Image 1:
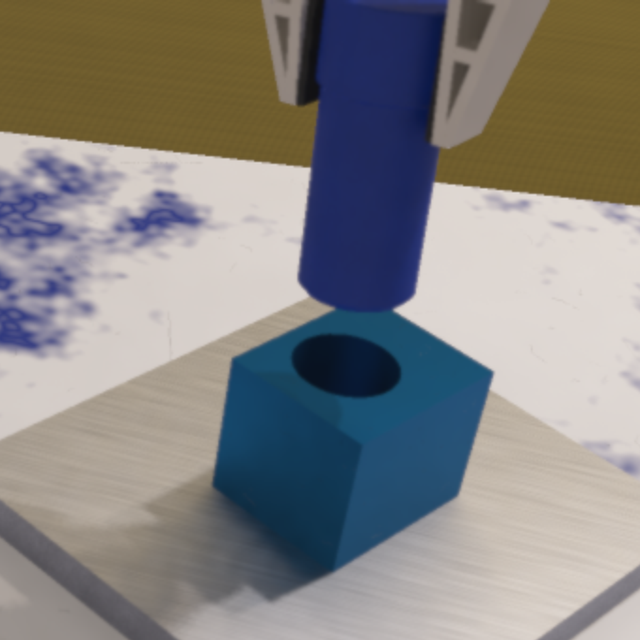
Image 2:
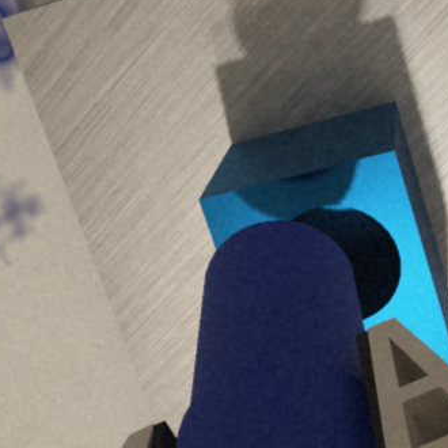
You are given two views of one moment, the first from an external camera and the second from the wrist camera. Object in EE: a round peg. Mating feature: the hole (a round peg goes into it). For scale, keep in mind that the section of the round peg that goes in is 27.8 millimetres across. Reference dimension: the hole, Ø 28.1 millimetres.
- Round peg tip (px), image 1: [355, 291]
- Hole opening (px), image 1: [346, 365]
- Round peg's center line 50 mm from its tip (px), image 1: [387, 72]
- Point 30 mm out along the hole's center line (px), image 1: [369, 259]
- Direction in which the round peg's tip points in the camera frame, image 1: [-0.08, 0.81, 0.58]
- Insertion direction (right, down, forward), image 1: [-0.12, 0.71, 0.70]
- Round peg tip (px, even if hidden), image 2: [278, 283]
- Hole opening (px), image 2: [335, 265]
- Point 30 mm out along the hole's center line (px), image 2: [324, 335]
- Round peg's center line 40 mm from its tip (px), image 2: [285, 418]
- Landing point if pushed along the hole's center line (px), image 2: [295, 225]
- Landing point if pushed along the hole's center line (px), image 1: [334, 391]

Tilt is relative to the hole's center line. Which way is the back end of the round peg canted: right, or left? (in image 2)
It's canted right.

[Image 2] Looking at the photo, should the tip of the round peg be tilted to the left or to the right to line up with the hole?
To the right.

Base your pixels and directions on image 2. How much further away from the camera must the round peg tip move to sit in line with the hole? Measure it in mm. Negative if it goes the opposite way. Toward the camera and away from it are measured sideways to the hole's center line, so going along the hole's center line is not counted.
+7.1

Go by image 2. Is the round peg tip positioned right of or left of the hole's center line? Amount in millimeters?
Left, 10.3 mm

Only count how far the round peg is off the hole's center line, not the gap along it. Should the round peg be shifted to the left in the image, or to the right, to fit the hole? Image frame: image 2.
It should be shifted to the right.

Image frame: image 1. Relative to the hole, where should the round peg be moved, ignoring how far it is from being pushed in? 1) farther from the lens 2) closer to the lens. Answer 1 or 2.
1
